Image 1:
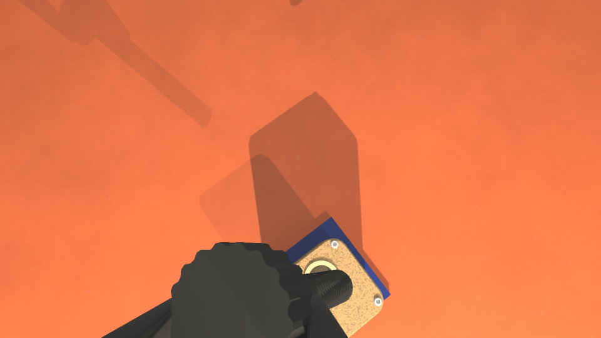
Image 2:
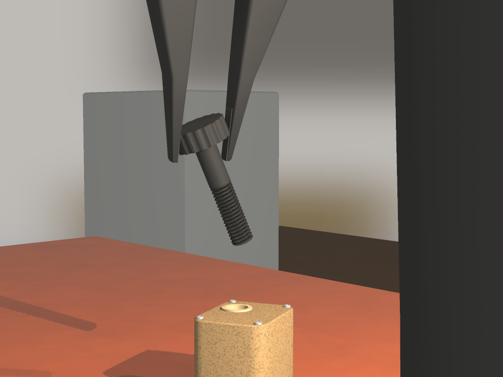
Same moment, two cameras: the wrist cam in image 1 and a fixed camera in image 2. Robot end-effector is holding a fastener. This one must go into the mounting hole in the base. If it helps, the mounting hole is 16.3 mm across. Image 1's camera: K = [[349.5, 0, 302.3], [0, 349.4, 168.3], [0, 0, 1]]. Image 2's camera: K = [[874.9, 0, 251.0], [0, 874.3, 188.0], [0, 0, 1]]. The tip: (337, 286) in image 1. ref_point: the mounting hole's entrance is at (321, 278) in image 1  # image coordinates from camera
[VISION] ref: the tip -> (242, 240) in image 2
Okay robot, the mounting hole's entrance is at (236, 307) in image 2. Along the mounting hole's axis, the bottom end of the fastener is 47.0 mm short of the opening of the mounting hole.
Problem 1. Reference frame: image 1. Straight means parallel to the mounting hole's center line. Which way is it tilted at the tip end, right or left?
right
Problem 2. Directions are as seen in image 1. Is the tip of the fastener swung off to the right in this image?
Yes.
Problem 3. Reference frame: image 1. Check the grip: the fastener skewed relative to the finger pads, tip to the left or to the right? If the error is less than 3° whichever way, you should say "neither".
Right
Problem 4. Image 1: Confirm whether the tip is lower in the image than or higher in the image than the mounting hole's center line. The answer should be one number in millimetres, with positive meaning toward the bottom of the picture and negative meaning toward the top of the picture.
-0.3
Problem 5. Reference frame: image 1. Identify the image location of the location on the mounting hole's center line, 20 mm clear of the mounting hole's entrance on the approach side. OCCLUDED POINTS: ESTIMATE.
(323, 281)
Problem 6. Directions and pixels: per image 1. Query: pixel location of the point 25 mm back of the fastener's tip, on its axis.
(318, 291)
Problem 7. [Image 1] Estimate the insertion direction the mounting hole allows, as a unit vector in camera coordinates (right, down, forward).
[0.00, 0.23, 0.97]
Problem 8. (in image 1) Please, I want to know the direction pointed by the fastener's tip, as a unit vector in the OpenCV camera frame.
[0.41, 0.21, 0.89]
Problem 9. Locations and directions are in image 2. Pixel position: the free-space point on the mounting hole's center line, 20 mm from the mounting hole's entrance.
(236, 279)
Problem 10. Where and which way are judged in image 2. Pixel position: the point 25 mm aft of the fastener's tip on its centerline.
(230, 209)
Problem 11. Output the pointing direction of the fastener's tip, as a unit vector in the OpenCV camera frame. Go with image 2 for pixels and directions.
[0.35, 0.89, 0.29]
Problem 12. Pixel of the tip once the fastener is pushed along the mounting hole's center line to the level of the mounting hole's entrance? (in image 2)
(242, 306)
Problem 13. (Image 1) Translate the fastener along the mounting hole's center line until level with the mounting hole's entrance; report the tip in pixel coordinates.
(330, 278)
